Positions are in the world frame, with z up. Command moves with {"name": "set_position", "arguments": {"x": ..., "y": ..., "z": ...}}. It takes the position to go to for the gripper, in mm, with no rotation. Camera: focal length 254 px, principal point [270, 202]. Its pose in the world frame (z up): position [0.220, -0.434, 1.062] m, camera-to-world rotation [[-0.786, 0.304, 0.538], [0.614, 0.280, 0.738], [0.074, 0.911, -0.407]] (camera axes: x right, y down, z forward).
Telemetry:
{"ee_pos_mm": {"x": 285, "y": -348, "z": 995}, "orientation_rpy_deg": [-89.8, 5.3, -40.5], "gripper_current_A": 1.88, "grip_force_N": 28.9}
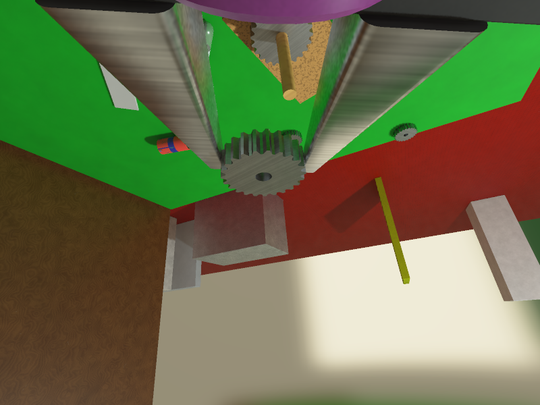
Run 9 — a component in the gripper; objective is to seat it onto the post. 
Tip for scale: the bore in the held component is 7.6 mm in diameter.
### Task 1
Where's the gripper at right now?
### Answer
{"x": 285, "y": -348, "z": 995}
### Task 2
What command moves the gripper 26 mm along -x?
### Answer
{"name": "set_position", "arguments": {"x": 259, "y": -348, "z": 995}}
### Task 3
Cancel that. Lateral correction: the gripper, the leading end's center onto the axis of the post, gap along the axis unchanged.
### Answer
{"name": "set_position", "arguments": {"x": 272, "y": -337, "z": 995}}
